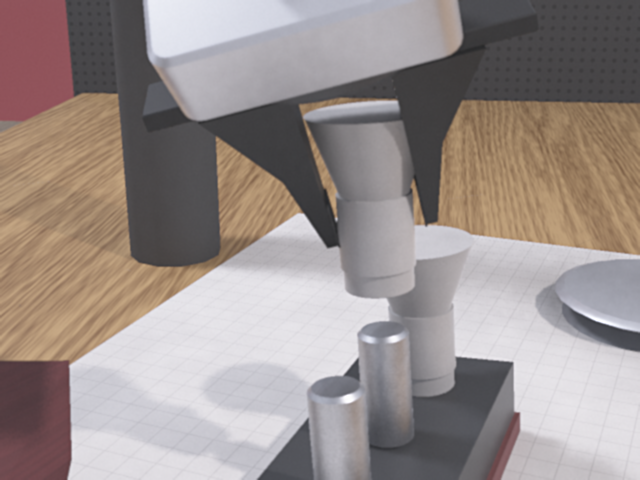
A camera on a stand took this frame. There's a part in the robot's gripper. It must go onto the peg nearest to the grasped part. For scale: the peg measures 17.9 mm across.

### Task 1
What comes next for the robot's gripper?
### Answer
It's lined up and straight, so guide it straight on.
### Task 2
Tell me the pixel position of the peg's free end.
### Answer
(382,329)
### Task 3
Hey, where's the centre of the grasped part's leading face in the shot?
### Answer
(379,286)
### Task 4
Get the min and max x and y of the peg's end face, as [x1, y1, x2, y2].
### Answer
[361, 320, 404, 337]
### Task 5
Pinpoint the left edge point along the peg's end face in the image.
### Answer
(361,330)
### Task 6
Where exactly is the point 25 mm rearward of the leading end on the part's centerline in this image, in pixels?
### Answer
(375,216)
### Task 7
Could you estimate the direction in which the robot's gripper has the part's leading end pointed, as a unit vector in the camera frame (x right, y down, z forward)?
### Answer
[0.07, 0.95, 0.29]
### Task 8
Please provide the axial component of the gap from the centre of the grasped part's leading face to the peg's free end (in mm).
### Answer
15.9 mm
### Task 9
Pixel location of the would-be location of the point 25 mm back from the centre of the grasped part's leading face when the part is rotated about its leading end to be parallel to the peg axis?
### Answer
(375,216)
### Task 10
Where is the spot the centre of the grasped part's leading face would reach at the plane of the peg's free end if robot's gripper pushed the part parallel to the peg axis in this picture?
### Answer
(382,329)
